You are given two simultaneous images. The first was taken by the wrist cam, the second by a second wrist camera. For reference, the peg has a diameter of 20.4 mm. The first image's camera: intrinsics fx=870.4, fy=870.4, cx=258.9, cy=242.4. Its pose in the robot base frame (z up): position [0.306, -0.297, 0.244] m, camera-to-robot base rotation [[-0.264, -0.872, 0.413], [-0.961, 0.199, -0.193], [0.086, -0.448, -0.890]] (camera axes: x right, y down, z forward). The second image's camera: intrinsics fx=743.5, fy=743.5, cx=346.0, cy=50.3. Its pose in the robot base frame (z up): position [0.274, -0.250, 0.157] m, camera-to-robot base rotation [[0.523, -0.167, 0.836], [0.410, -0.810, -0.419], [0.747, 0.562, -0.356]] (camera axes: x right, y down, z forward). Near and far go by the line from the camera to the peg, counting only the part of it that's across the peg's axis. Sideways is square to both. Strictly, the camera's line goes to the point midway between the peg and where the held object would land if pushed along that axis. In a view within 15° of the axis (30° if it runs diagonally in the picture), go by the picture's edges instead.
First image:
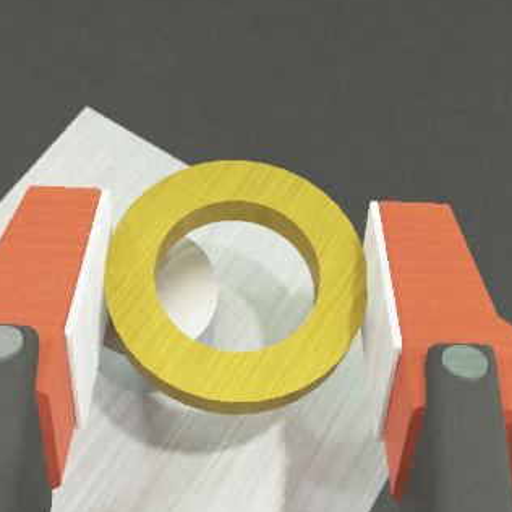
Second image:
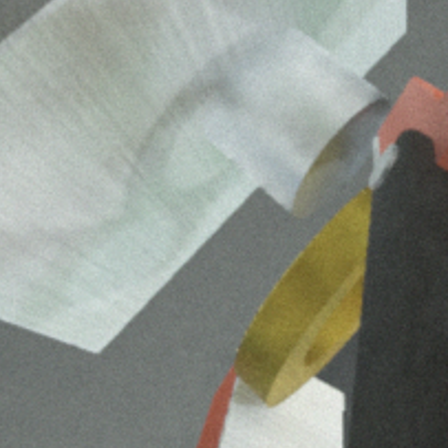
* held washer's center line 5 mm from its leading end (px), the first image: [237, 275]
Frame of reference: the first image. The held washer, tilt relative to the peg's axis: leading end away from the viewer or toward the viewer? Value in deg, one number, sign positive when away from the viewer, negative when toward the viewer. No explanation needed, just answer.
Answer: 0
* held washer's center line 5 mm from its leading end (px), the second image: [355, 294]
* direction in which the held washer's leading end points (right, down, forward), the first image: [-0.09, 0.45, 0.89]
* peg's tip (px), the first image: [146, 289]
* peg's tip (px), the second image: [344, 158]
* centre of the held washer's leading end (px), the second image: [327, 268]
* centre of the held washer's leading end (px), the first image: [235, 291]
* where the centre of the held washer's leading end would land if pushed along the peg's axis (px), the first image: [231, 311]
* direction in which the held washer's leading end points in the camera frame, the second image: [-0.75, -0.56, 0.36]
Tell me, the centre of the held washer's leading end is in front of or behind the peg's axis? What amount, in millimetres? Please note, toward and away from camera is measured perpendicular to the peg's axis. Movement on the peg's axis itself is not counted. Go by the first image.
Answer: in front, 3.0 mm
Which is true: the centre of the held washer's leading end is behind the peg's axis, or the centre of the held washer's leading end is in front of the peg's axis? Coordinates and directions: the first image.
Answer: in front
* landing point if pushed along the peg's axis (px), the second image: [287, 232]
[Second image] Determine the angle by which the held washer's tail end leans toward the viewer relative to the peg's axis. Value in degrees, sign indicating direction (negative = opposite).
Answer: 0
